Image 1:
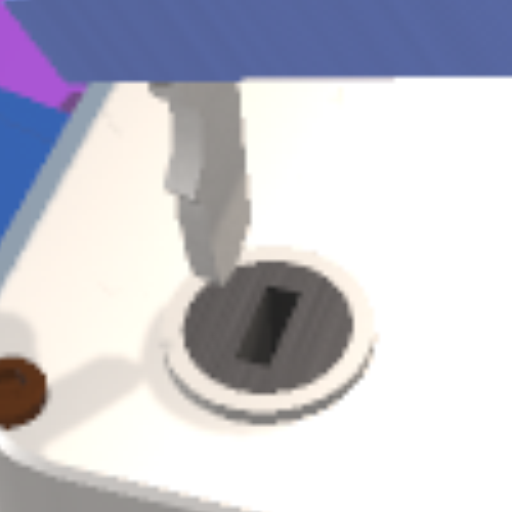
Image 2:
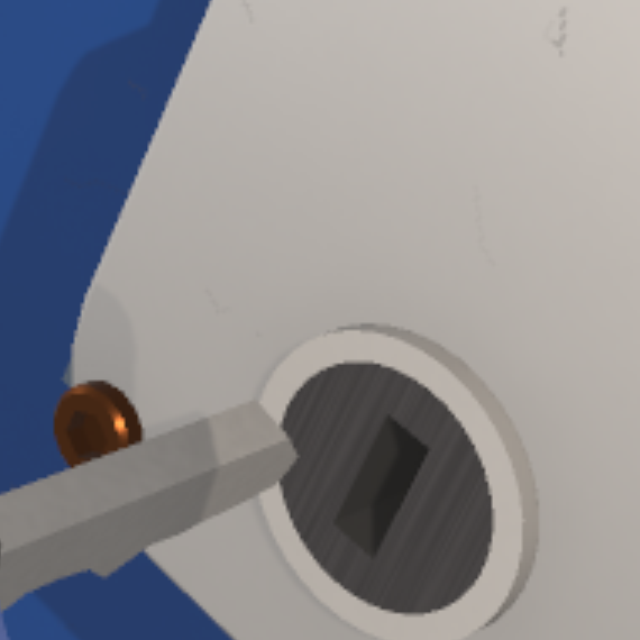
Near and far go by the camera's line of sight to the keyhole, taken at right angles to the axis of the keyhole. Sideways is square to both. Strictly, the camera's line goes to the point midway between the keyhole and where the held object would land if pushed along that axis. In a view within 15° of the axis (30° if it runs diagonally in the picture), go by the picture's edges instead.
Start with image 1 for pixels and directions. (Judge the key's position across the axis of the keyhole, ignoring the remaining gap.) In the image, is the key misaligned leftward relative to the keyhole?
Yes
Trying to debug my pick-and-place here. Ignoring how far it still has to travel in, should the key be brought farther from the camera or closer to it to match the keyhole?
Closer
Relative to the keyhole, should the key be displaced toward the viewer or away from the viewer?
Toward the viewer
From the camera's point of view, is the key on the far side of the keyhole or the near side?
The far side
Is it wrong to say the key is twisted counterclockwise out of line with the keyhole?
Yes
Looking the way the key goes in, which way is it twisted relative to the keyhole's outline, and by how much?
Clockwise, 10°
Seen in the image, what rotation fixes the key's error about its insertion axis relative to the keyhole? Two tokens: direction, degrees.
anticlockwise 10
